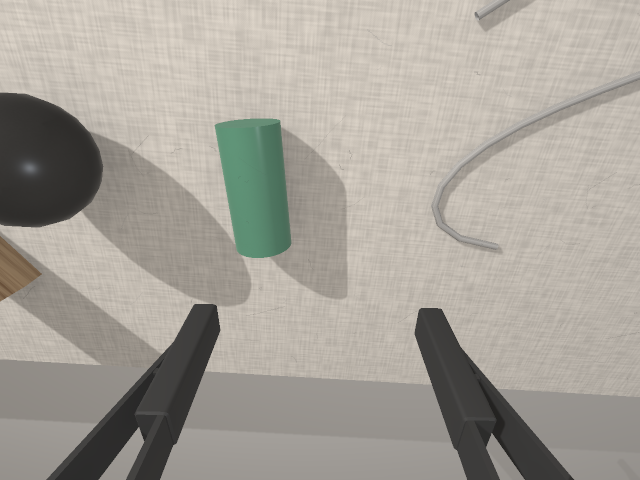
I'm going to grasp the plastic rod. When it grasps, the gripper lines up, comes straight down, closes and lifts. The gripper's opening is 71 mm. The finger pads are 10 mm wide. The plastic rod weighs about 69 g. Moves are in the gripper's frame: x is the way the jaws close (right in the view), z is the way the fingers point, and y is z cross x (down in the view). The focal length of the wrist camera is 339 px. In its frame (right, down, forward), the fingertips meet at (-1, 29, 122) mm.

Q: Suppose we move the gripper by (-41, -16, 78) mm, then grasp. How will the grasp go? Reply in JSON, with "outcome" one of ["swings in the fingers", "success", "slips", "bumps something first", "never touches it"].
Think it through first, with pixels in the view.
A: Open fingertips: (179, 198) and (310, 201)
Their height above the table: 41 mm
Way in: clear.
Between the pads: nothing. They close 5 mm short of it.
Answer: {"outcome": "never touches it"}

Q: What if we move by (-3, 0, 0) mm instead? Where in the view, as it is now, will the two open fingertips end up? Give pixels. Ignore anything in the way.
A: (212, 317) and (409, 321)

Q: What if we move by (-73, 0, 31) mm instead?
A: (73, 268) and (234, 271)
